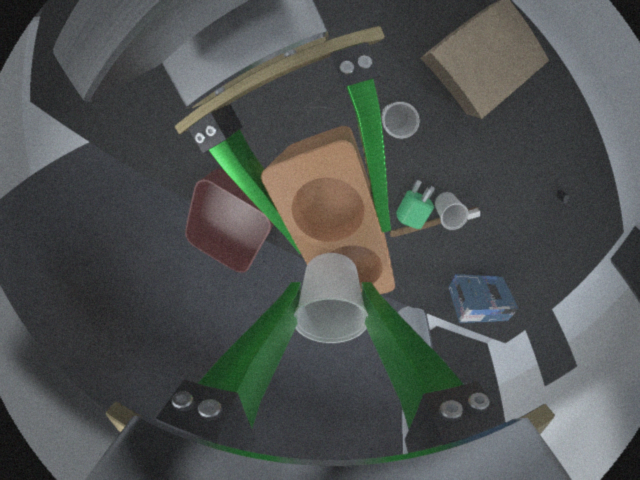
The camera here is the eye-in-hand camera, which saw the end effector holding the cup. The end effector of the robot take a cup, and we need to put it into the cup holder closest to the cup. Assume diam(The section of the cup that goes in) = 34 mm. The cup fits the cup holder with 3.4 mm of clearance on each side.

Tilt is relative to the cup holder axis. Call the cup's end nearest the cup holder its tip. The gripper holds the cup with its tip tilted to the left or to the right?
The tip is tilted to the left.
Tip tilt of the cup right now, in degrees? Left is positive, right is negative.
+4°
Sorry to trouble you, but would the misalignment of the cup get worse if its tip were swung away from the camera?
Yes
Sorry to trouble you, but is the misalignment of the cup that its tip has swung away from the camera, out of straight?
Yes
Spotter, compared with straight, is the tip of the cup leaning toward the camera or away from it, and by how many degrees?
Away from the camera, 3°
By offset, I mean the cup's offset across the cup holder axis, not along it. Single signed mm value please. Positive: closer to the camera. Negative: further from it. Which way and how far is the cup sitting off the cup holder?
-2
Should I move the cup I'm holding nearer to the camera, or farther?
I should move it nearer.
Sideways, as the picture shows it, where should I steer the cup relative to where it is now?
Further right
